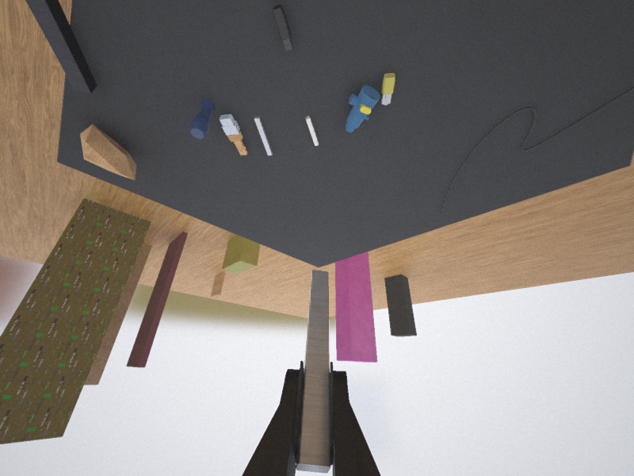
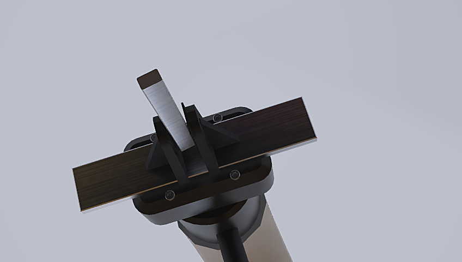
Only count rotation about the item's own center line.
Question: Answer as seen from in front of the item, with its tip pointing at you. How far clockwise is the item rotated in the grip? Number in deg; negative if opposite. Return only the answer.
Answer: -10
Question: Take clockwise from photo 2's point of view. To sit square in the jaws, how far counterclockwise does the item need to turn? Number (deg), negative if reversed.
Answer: -10
